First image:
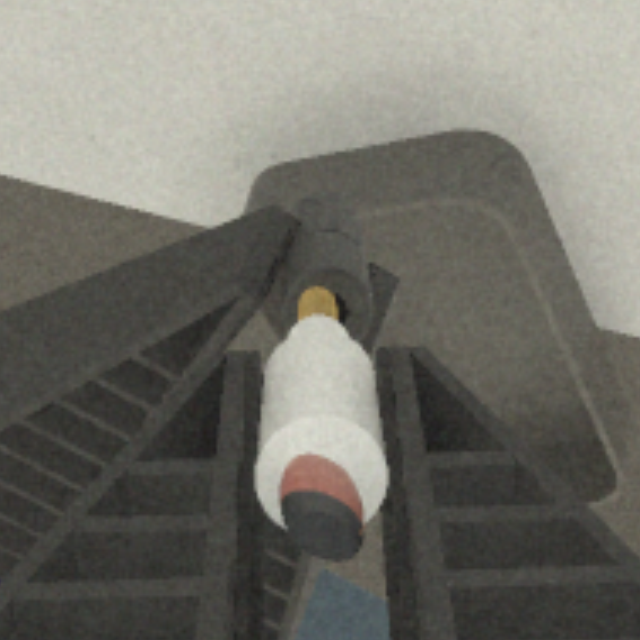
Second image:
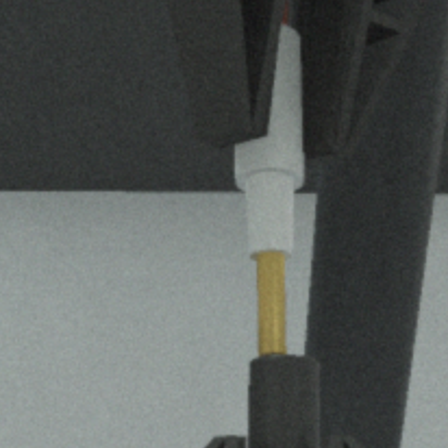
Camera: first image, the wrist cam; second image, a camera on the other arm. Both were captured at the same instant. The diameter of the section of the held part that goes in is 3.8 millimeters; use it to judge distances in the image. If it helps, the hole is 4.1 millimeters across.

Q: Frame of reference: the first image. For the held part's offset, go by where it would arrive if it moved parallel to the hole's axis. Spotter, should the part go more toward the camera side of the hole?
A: No

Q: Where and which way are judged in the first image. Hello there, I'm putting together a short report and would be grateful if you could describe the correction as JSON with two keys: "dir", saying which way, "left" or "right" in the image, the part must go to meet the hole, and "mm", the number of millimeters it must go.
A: {"dir": "right", "mm": 1.1}

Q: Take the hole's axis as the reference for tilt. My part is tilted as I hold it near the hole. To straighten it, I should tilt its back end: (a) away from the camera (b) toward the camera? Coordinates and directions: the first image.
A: a
